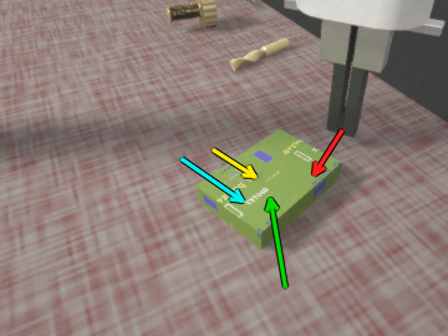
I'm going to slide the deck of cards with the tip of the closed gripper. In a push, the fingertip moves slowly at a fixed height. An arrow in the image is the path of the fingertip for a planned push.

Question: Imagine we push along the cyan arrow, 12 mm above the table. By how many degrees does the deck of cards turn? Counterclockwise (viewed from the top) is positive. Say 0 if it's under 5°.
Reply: 37
